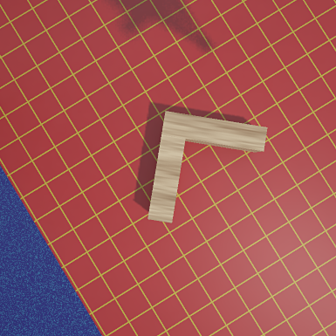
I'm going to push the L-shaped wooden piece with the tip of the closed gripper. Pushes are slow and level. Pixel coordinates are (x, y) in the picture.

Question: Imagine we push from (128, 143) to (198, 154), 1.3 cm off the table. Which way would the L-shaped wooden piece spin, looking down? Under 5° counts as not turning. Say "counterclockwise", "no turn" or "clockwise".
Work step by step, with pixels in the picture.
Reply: In the picture, it goes mostly right.
The center of mass is at (191, 152).
The push's line passes through the center of mass.
Pushing right, through the center of mass, slides it with almost no turn.
Answer: no turn
